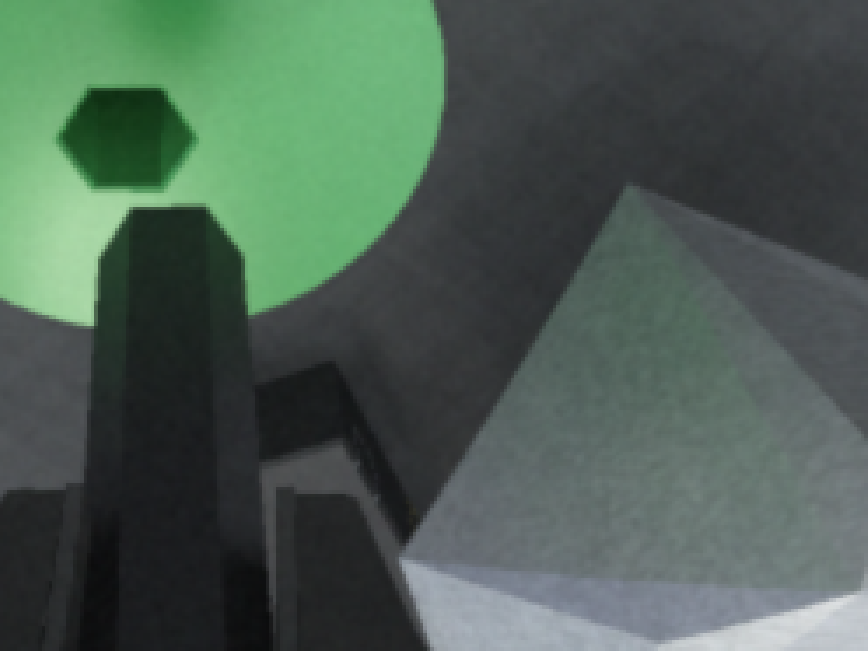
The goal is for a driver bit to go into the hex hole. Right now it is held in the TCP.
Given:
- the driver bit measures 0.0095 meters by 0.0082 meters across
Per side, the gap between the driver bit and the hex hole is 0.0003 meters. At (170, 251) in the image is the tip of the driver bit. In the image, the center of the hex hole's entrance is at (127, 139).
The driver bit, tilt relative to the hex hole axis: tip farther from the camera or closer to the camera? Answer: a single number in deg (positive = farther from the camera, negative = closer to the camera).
1

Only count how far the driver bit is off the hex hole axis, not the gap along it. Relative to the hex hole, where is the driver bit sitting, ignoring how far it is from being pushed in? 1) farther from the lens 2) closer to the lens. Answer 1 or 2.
2

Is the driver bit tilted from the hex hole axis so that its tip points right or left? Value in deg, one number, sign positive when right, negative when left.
0

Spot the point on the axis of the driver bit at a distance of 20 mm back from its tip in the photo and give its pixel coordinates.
(172, 472)

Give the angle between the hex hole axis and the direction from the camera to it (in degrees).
34

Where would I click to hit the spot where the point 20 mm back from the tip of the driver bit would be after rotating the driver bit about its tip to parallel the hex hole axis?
(172, 477)

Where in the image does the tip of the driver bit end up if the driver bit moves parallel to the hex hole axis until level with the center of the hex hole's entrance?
(170, 133)

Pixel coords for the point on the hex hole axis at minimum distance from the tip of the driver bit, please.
(121, 259)
